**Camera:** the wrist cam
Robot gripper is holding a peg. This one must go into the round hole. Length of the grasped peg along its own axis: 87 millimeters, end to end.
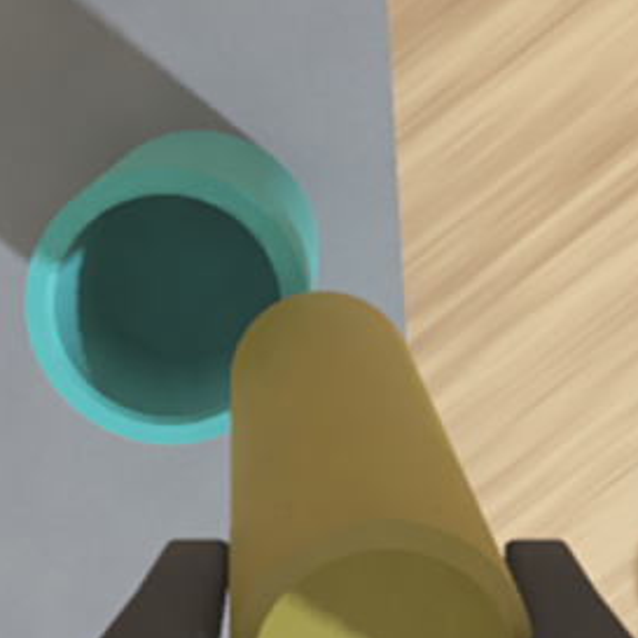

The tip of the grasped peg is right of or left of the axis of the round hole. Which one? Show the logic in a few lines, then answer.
Tip at [322, 377], round hole at [166, 308]
Gap along the axis ≈ 0.8 mm
Pushed straight in, it lands at [322, 375]
Its miss has a component of 154.2 px right
Scale that way ≈ 8.45 px/mm
Offset = 154.2 / 8.45 = 18.2 mm
Answer: right
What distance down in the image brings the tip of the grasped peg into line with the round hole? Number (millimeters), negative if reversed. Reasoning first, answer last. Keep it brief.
Tip at [322, 377], round hole at [166, 308]
Gap along the axis ≈ 0.8 mm
Pushed straight in, it lands at [322, 375]
Its miss has a component of 67.3 px down in the image
Scale that way ≈ 8.24 px/mm
Offset = 67.3 / 8.24 = 8.2 mm
Answer: -8.2
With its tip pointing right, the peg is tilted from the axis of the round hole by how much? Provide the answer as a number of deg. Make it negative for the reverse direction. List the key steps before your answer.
Tip at [322, 377]
50 mm back along its center line: [349, 508]
If it were straight, that would be at [307, 510]
The difference has a component of 41.4 px right
At about 11.09 px/mm, that's 41.4 / 11.09 = 3.7 mm
Its back end leans asin(3.7 / 50) = 4° that way, so its tip points left
Answer: -4
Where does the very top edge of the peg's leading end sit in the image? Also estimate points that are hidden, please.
[321, 301]
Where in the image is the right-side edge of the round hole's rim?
[281, 308]
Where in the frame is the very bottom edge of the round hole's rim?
[170, 419]
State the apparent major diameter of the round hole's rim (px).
231 px
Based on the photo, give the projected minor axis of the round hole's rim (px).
221 px
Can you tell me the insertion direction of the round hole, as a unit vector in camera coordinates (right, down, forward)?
[0.00, -0.24, 0.97]
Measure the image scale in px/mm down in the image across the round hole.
8.3
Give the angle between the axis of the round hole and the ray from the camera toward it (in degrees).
13 degrees
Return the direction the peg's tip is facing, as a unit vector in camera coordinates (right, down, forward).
[-0.07, -0.24, 0.97]
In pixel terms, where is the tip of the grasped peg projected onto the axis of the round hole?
[166, 310]
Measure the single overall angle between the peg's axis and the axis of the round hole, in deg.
4 degrees
